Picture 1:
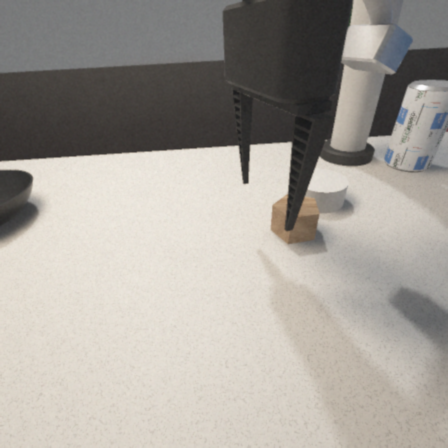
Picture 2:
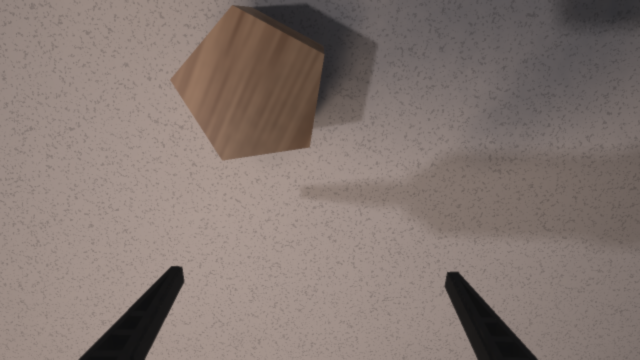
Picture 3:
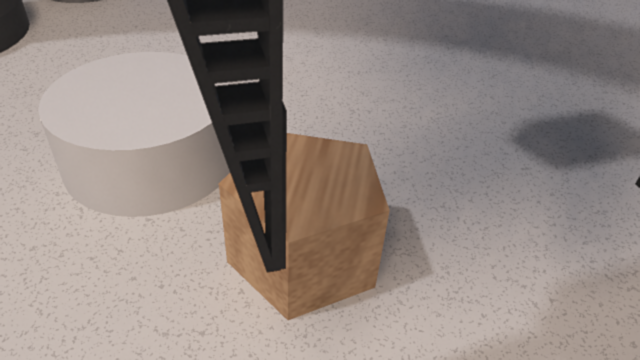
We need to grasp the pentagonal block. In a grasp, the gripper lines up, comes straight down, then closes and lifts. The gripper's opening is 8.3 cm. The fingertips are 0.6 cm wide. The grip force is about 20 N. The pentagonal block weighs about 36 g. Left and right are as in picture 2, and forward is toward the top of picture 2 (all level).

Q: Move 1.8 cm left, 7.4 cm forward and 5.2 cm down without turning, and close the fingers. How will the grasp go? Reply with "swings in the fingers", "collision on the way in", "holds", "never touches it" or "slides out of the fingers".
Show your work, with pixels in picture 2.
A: Open fingertips: (152, 18) and (379, 24)
Their height above the table: 1.1 cm
Way in: clear.
The fingers overlap it by 2.4 cm from their tips.
They meet a corner or a slope.
That's too steep for friction to hold.
Answer: slides out of the fingers

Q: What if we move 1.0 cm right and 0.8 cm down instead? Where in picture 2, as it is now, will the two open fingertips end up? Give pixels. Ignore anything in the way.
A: (220, 259) and (467, 263)

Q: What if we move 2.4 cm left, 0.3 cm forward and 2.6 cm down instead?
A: (140, 224) and (361, 229)

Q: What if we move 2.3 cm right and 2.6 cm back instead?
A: (259, 335) and (501, 339)

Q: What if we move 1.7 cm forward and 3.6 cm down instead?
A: (207, 179) and (423, 183)

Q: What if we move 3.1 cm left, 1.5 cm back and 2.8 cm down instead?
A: (134, 260) and (343, 264)

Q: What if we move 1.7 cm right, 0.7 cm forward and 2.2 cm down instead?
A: (248, 221) and (477, 225)

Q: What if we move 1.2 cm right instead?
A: (220, 274) and (482, 279)

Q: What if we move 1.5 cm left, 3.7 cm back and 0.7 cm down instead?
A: (163, 344) and (388, 348)
